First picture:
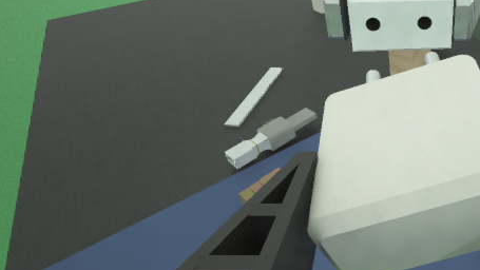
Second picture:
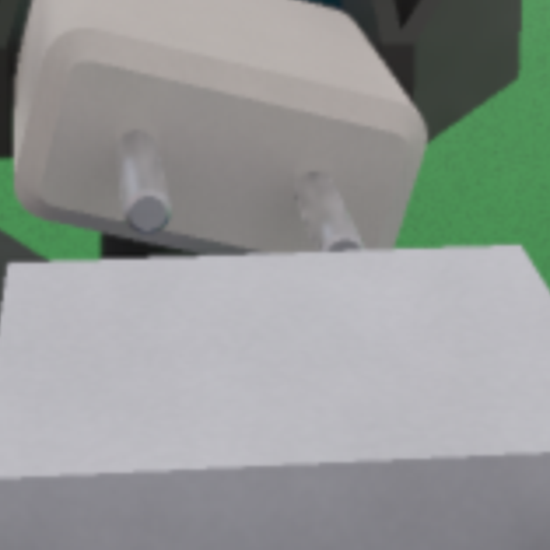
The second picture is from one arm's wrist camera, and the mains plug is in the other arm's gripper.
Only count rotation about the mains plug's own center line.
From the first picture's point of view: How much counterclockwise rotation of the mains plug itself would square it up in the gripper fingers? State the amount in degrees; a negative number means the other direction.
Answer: -16.1

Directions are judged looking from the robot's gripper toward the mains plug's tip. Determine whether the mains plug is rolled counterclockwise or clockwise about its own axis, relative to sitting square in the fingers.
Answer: counterclockwise

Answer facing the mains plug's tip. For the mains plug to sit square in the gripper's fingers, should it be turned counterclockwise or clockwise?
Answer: counterclockwise

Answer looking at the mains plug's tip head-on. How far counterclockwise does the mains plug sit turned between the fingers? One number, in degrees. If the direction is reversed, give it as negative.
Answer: -16.1
